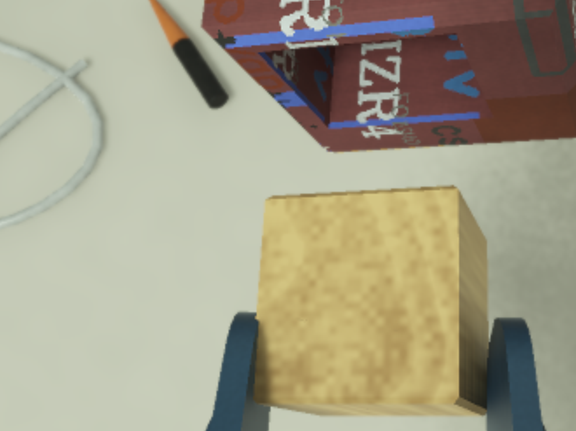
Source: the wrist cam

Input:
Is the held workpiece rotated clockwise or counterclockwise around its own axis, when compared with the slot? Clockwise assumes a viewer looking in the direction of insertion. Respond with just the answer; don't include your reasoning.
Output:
Clockwise

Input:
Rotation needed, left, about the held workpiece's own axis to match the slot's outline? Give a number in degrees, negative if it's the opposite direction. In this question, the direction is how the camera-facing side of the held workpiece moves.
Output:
2

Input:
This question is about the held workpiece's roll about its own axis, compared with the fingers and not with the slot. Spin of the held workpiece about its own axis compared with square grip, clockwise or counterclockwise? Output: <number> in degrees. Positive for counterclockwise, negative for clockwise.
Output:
15

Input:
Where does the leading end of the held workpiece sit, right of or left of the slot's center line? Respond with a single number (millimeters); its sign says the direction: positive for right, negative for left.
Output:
1.1

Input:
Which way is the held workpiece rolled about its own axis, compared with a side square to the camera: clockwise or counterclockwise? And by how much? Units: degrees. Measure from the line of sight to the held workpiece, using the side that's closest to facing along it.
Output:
15 degrees counterclockwise

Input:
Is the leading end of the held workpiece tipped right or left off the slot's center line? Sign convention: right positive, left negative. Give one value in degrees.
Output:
-1

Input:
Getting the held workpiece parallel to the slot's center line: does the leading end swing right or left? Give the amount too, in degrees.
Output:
1 degree right

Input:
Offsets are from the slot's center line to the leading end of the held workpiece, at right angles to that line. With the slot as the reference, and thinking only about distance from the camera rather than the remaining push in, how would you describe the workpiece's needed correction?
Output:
Closer to the camera

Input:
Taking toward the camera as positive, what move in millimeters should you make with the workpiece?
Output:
2.0 mm
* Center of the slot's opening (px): (384, 87)
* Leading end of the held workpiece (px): (384, 216)
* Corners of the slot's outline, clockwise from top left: (257, 52), (455, 33), (493, 117), (329, 128)
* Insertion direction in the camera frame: [0.04, -0.95, 0.32]
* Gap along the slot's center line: 20.0 mm
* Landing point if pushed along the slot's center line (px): (391, 93)
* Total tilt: 1 degree
